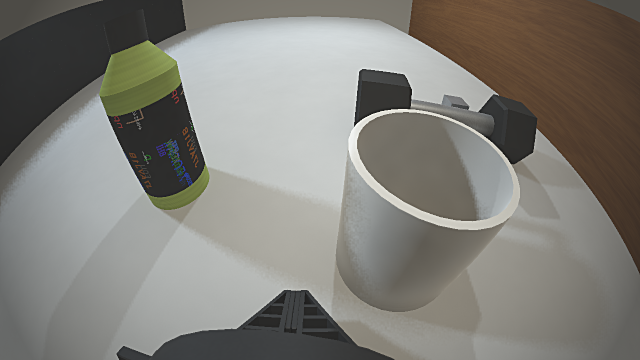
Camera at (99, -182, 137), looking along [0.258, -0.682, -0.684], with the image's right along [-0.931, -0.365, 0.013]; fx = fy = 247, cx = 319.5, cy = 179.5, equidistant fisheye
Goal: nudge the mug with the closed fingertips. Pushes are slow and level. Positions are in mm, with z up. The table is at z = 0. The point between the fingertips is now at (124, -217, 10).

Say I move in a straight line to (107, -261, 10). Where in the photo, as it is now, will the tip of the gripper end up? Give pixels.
(351, 248)

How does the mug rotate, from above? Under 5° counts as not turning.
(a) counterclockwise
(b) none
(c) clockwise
c

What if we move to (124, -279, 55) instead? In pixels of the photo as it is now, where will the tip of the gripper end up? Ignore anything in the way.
(340, 164)

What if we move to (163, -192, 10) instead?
(211, 311)

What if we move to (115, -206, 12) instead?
(304, 327)
